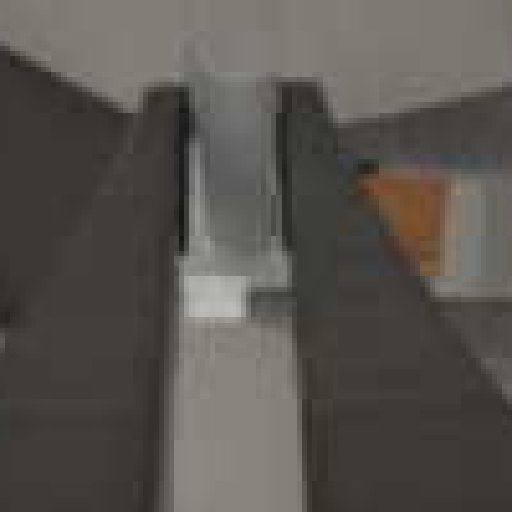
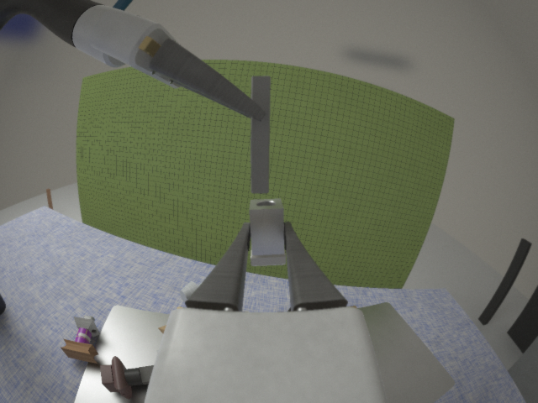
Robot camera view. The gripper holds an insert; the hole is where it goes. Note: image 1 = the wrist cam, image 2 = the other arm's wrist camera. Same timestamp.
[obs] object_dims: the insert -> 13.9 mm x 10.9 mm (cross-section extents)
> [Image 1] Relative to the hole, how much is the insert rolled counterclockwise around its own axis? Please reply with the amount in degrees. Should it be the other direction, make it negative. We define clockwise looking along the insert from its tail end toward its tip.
0
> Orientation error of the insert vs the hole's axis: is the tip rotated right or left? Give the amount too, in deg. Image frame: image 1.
Left, 1 deg
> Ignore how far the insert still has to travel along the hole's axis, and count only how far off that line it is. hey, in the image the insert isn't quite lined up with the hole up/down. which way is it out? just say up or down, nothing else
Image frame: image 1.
down
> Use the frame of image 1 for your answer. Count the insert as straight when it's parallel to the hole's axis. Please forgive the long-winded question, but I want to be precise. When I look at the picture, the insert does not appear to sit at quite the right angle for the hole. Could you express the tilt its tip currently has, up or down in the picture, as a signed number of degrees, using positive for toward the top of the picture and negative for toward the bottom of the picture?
-2°
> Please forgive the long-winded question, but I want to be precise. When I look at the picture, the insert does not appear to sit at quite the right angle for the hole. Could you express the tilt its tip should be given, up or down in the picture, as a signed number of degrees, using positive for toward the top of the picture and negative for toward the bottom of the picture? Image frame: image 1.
+2°
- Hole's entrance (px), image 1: (248, 207)
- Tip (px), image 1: (246, 219)
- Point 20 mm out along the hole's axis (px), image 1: (245, 181)
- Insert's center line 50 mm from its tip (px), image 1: (244, 128)
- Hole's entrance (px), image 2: (266, 203)
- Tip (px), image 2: (259, 192)
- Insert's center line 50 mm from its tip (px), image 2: (260, 126)
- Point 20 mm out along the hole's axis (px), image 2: (265, 178)
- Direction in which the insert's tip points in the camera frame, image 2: [-0.01, 0.95, 0.31]
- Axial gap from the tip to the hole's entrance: 9 mm
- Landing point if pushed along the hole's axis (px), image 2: (260, 203)
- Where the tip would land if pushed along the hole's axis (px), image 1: (247, 230)
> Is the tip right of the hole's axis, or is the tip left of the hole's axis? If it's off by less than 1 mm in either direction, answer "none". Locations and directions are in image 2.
Left
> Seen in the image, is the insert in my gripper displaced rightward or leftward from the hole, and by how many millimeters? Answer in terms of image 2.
Leftward, 4 mm
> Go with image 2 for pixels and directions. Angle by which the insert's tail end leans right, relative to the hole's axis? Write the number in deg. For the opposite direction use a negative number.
2
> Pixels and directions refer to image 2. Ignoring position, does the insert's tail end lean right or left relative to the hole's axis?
Right
